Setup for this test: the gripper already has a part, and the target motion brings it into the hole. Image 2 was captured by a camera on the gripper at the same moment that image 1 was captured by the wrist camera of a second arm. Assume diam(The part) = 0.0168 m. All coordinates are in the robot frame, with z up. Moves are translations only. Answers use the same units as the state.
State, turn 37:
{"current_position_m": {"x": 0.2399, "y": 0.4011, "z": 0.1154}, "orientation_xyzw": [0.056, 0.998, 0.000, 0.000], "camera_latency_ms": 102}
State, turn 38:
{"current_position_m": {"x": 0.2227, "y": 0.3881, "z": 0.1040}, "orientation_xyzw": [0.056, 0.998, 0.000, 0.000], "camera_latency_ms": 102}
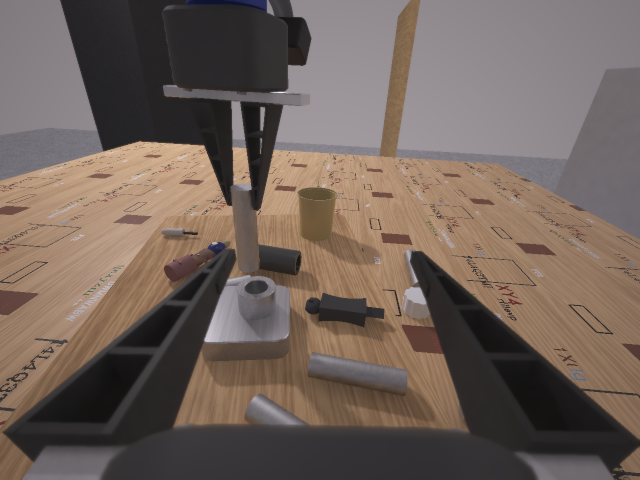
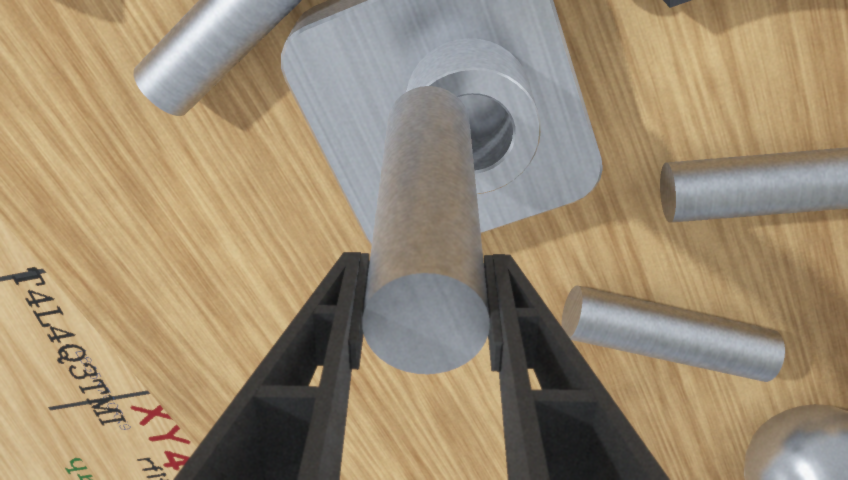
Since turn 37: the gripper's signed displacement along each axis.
{"x": -0.0172, "y": -0.0130, "z": -0.0114}
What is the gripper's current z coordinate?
0.1040 m
